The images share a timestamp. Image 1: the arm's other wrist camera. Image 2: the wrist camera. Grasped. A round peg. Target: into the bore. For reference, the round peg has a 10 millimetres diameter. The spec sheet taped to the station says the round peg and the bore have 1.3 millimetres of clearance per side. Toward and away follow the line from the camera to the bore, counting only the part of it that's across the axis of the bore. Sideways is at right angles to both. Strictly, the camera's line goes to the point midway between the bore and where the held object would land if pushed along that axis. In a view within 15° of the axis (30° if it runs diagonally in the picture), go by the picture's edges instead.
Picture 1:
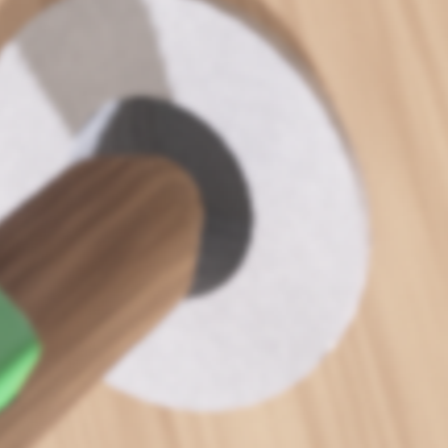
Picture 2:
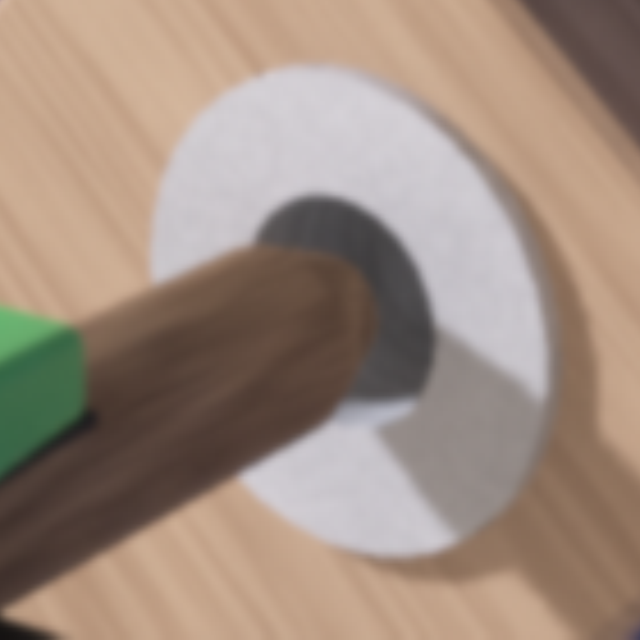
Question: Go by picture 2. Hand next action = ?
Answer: It's lined up and straight, so push it straight in.
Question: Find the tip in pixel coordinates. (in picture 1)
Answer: (158, 202)
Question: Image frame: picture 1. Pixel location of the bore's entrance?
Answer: (158, 198)
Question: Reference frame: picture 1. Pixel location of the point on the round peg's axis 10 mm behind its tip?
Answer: (87, 265)
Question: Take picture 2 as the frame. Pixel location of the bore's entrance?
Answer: (337, 310)
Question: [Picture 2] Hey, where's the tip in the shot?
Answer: (333, 307)
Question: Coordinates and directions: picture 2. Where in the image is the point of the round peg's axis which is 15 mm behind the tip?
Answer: (168, 393)
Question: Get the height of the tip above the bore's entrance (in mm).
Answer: 0.2
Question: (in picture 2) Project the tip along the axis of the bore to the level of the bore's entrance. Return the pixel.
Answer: (335, 306)
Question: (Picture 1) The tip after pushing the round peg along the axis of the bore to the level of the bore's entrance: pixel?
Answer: (159, 201)
